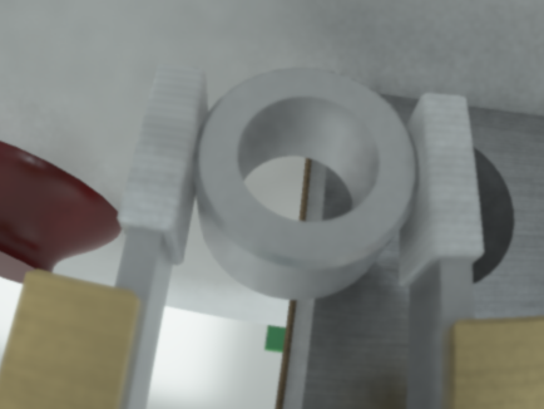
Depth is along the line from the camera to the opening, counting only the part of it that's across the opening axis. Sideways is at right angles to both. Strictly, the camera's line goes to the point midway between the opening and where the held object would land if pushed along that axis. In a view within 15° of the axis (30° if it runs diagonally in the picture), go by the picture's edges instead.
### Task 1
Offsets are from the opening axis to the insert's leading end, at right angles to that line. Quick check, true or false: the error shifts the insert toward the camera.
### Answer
True
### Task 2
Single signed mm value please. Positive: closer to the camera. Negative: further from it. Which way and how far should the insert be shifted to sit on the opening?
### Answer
-20.1
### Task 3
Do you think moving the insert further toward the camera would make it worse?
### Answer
Yes
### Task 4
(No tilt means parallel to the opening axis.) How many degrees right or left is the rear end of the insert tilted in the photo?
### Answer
1.7° left.
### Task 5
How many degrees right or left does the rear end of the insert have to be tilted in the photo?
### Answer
1.7° right.
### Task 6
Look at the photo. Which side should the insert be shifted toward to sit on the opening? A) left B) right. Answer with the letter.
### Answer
B
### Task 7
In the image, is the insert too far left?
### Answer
Yes
